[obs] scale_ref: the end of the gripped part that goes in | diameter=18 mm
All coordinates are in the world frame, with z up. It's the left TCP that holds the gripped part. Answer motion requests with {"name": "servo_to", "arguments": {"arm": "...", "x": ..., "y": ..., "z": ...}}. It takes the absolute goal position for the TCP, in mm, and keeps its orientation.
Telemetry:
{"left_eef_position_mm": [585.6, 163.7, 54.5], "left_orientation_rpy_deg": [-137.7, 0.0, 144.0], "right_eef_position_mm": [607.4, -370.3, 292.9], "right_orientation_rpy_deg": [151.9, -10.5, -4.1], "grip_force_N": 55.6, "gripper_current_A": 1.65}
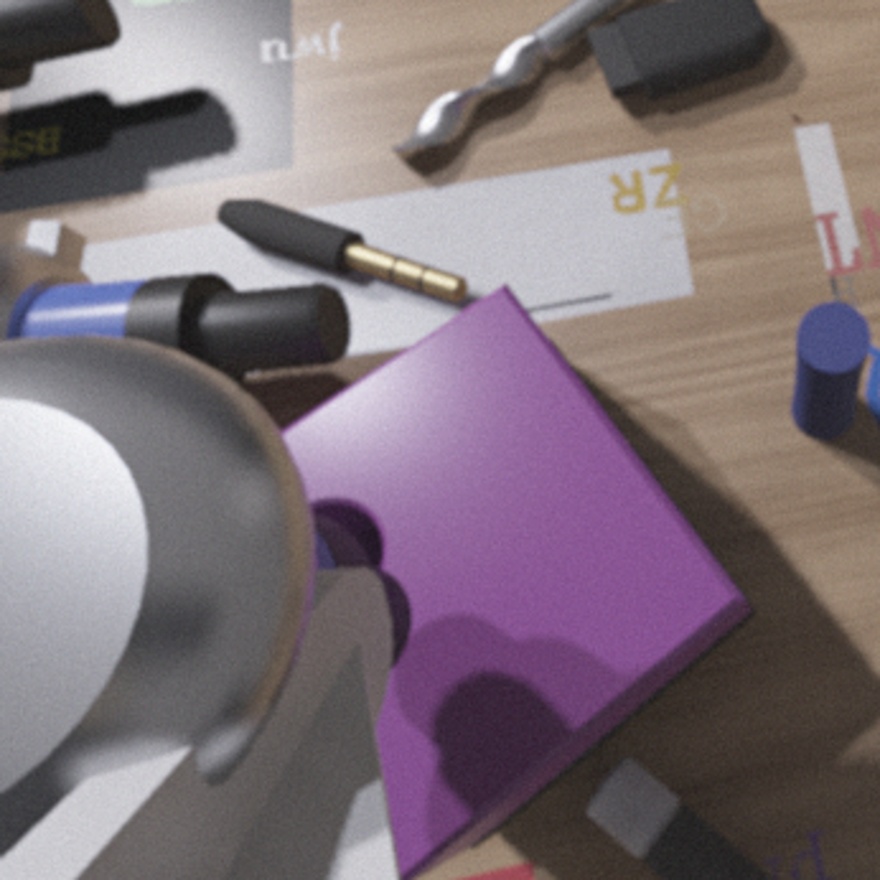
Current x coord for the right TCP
607.4
